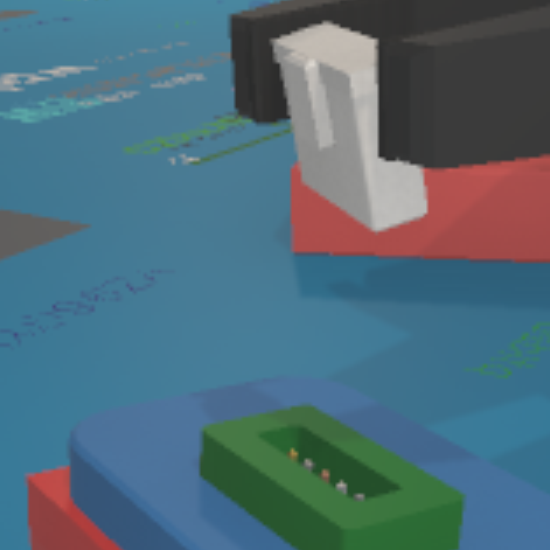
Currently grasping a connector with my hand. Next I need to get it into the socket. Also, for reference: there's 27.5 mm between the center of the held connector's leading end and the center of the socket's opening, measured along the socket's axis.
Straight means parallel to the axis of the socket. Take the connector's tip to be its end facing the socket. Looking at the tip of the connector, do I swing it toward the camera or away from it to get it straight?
Toward
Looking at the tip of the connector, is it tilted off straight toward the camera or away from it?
Away
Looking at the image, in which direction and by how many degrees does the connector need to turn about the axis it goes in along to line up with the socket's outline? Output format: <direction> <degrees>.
counterclockwise 14
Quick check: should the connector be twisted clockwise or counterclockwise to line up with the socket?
counterclockwise
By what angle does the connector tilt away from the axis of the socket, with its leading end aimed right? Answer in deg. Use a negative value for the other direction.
13
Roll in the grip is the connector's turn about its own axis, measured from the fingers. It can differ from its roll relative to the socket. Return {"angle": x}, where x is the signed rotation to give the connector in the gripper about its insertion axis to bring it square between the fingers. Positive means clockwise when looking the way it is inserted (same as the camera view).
{"angle": -13}
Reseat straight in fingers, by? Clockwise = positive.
-13°
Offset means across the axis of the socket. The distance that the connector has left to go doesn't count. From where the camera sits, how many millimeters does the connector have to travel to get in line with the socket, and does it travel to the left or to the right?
1.7 mm, to the left
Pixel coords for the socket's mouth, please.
(325, 460)
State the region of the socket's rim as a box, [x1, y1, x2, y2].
[253, 424, 404, 501]
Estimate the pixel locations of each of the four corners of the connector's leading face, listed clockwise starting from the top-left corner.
(301, 184), (351, 167), (430, 215), (374, 234)
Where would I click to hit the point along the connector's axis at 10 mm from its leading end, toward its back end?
(345, 95)
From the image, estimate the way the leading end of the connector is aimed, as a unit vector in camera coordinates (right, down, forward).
[0.22, 0.84, 0.50]
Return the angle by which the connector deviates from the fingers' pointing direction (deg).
98 degrees
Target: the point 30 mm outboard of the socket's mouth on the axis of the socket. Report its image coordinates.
(346, 171)
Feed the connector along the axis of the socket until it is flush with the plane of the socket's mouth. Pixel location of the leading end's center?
(341, 460)
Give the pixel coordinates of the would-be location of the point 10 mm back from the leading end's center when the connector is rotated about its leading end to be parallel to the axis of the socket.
(370, 90)
